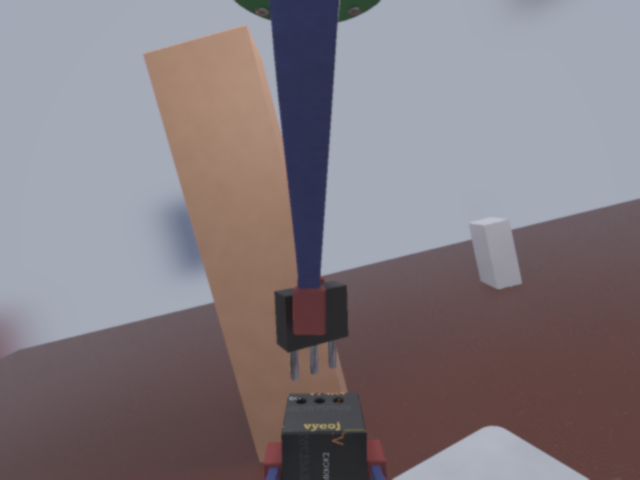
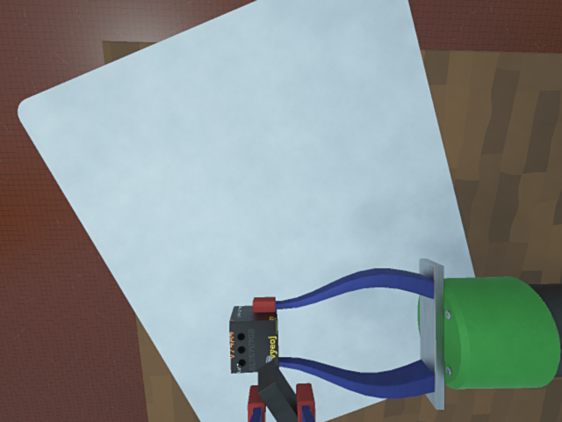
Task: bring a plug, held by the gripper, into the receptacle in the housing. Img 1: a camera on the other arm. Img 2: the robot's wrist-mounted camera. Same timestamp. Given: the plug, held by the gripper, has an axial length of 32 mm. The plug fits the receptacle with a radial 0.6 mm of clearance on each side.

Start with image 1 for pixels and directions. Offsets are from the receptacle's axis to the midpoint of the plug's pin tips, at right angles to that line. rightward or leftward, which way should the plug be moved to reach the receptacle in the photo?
rightward

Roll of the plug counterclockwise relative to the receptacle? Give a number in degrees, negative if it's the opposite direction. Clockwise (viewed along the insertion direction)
30

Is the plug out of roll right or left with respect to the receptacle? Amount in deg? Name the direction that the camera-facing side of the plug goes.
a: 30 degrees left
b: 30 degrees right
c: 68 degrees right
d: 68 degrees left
b

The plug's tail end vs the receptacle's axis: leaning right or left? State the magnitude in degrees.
1 degree left

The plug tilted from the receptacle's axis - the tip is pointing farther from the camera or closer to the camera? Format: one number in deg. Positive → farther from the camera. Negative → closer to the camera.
2

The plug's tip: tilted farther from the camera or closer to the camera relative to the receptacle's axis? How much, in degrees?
2 degrees farther

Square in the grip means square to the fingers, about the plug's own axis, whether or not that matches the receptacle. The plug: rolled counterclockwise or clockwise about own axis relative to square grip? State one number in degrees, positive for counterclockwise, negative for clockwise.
30

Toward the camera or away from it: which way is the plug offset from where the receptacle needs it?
Toward
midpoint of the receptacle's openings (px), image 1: (319, 400)
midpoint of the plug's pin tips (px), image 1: (314, 372)
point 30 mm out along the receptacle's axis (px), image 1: (318, 332)
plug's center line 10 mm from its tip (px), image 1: (313, 346)
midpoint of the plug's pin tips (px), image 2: (276, 370)
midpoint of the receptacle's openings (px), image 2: (241, 350)
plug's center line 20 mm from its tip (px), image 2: (279, 393)
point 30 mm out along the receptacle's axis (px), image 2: (237, 378)
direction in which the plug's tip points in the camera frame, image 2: [-0.08, -0.05, 1.00]
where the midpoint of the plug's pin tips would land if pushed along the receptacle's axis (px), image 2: (275, 351)
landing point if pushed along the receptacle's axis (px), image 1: (315, 429)

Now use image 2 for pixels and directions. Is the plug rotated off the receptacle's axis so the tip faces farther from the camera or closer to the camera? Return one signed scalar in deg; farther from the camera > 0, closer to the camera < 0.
-1
